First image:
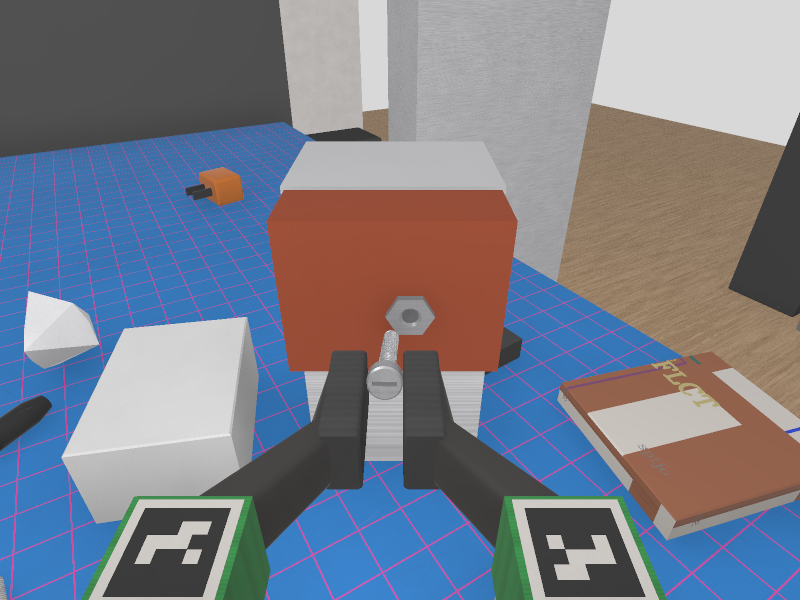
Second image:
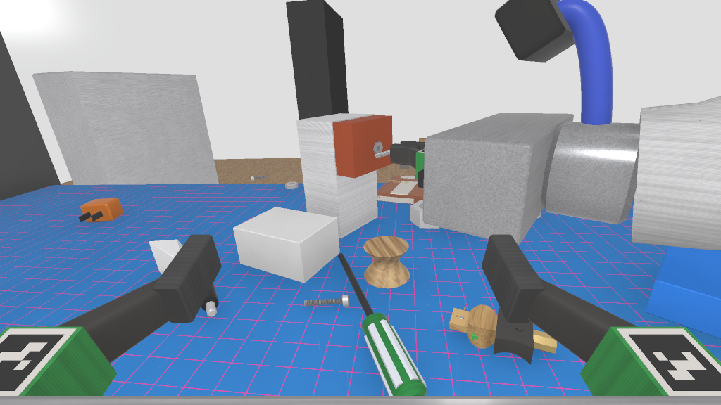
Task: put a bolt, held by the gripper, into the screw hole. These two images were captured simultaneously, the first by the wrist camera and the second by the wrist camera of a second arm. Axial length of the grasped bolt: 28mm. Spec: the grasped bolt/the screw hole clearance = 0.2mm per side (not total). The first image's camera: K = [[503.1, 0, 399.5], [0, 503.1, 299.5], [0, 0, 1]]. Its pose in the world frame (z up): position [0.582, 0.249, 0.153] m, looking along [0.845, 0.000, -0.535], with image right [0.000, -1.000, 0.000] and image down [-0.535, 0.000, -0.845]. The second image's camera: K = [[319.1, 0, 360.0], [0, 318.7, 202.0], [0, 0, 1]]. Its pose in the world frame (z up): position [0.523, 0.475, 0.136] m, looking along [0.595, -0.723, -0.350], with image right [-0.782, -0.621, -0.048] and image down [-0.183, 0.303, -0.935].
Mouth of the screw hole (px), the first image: (410, 317)
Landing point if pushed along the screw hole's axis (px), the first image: (391, 335)
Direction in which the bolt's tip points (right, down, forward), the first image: [0.03, -0.27, 0.96]
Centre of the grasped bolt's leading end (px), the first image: (391, 337)
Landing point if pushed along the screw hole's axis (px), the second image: (375, 155)
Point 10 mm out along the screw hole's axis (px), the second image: (388, 149)
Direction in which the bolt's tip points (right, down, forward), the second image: [-0.71, 0.09, 0.69]
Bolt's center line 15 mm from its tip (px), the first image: (388, 359)
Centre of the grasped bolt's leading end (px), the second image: (376, 155)
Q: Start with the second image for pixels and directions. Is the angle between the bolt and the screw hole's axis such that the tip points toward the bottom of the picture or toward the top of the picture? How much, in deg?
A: 16° down
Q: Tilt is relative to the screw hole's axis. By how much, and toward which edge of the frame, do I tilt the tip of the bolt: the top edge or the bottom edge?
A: 16° toward the top edge
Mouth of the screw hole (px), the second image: (379, 148)
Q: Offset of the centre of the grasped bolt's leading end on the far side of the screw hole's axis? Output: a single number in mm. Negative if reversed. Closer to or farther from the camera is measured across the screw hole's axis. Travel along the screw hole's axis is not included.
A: -3.3
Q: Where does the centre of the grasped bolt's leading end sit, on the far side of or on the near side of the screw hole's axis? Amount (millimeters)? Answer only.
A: 3.3 mm to the near side
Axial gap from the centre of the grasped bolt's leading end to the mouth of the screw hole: 0.6 mm
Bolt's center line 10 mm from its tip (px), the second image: (385, 153)
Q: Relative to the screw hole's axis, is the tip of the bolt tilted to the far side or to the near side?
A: Far side
